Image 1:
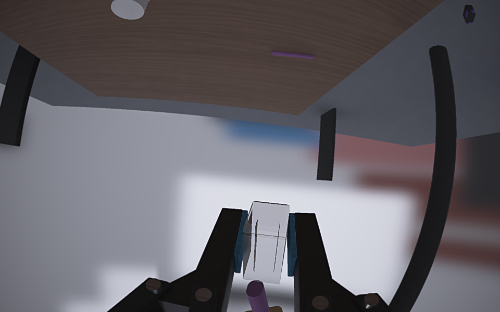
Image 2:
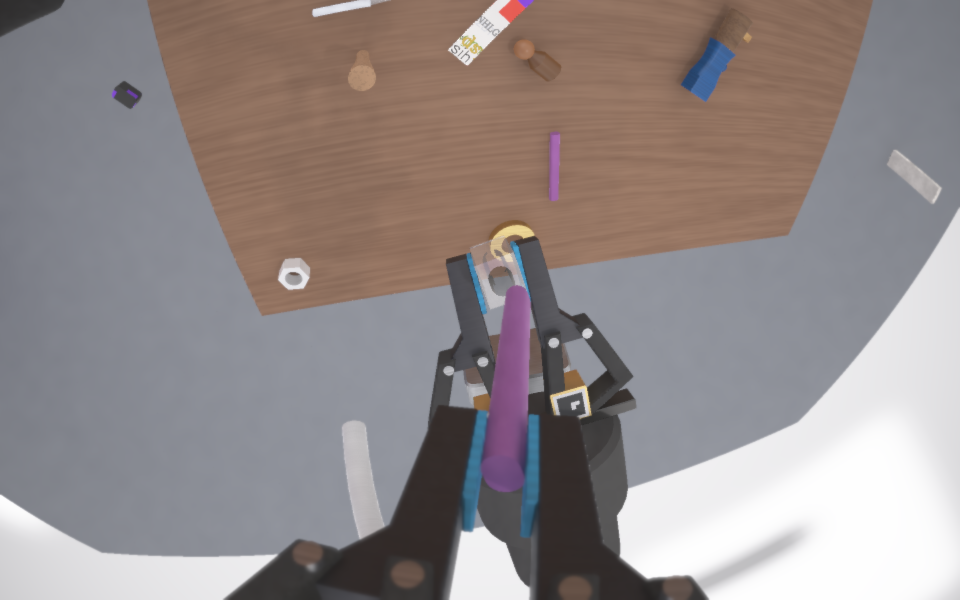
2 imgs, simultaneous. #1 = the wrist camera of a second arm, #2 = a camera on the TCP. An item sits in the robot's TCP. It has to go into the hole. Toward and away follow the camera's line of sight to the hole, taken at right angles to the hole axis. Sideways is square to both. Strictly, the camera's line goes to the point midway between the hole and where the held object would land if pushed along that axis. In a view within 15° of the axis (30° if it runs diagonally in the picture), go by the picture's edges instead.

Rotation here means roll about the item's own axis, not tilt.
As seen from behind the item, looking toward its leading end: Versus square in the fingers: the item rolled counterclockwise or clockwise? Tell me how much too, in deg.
Counterclockwise, 22°

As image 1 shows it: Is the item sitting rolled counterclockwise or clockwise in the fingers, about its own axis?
Clockwise

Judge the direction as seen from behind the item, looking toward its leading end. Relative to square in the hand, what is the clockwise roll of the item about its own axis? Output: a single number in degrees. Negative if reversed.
-22
